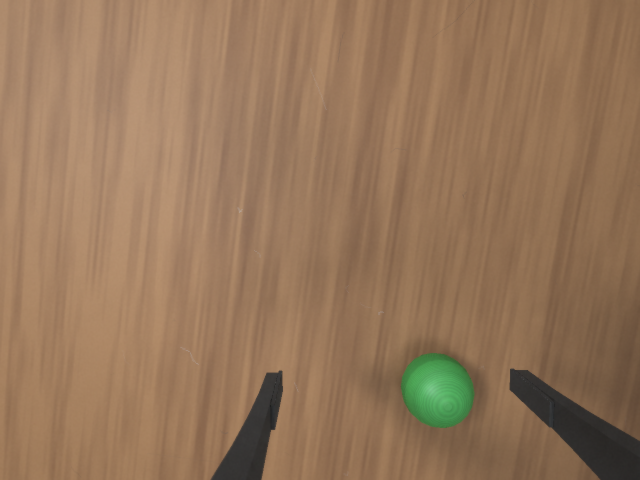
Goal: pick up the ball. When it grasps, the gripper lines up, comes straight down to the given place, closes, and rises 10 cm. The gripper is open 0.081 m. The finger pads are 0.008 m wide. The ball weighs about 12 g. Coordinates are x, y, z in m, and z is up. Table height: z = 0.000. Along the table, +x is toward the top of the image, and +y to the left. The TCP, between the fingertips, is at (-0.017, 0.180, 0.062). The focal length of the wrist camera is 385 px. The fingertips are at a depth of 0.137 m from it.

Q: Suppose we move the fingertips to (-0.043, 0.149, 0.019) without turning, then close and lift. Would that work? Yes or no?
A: Yes

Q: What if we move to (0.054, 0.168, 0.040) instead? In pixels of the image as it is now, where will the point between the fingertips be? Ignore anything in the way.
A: (416, 183)

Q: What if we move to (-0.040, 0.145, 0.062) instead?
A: (490, 441)
